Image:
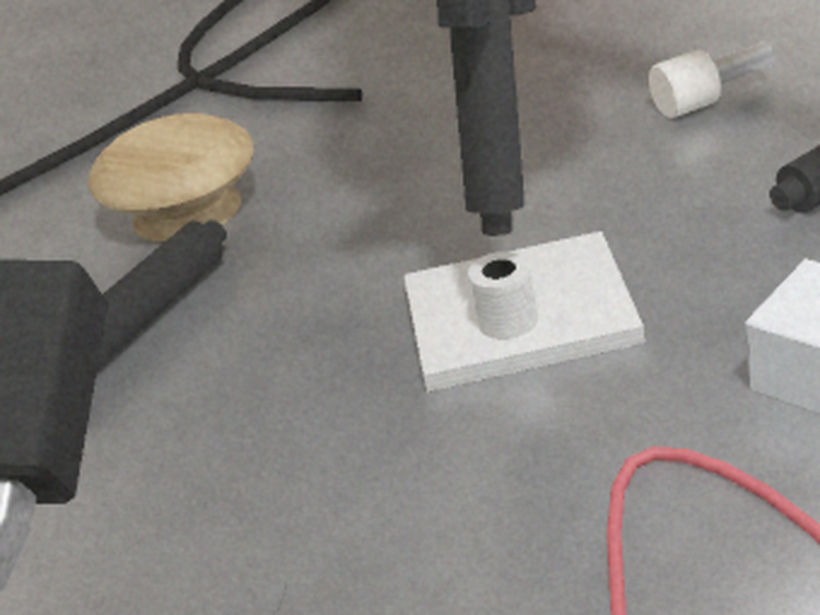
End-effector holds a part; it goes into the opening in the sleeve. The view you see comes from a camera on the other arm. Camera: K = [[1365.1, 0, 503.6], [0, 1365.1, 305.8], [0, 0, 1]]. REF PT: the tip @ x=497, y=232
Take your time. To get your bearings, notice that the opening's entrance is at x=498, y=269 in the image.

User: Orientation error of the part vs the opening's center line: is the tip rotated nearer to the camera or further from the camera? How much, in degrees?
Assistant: nearer, 19°
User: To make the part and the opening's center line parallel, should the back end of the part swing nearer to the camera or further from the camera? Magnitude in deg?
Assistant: nearer, 19°
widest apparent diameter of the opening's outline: 35 px
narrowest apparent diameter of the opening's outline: 19 px
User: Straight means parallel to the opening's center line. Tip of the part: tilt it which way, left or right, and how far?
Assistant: 5° to the right
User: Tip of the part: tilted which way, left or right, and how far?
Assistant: 5° to the left
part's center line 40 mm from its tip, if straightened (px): x=465, y=57
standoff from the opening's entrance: 0.0096 m
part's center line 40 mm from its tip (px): x=481, y=37
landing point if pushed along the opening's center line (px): x=504, y=269
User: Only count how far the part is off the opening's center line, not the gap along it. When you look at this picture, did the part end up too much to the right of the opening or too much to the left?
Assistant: right
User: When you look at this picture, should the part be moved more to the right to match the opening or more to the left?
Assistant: left
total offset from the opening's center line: 0.0013 m
